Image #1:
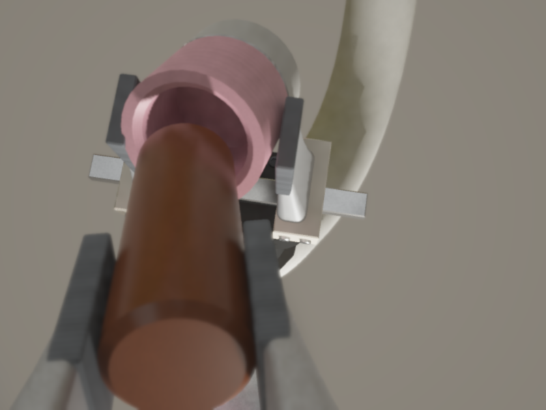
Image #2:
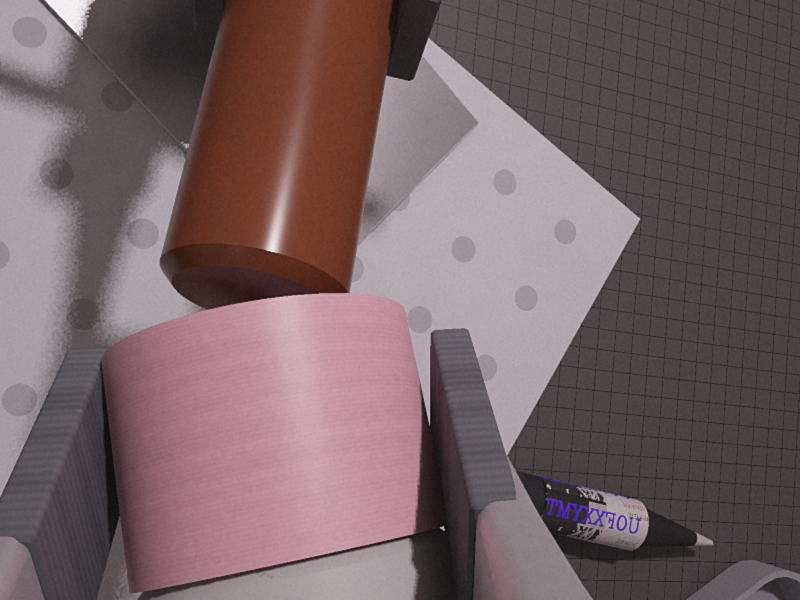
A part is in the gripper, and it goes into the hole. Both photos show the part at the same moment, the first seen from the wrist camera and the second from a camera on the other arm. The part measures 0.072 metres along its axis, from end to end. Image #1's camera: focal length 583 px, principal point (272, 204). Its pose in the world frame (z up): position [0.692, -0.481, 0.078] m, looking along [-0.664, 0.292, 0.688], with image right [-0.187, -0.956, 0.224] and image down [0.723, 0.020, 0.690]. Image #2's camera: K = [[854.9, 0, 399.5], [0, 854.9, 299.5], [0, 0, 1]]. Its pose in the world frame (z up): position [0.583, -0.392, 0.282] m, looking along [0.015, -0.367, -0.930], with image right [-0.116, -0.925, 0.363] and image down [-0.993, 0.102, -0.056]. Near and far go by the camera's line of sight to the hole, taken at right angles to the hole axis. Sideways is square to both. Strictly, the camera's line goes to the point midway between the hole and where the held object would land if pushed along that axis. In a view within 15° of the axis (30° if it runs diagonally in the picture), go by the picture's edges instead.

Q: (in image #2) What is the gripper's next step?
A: Swing the part's back end 20 degrees to the left and 4 degrees nearer to the camera, pivoting on its leading end. Move the part 4.0 mm further from the camera. Then guide it straight in.
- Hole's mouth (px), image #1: (191, 143)
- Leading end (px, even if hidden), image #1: (186, 165)
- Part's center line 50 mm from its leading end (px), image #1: (181, 282)
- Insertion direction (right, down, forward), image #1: [0.24, -0.53, 0.81]
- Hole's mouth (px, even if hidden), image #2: (258, 341)
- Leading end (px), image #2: (252, 298)
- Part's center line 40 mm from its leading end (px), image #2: (305, 46)
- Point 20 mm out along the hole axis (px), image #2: (235, 204)
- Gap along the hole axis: 5.0 mm
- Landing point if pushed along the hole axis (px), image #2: (258, 334)
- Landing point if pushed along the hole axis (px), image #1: (192, 156)
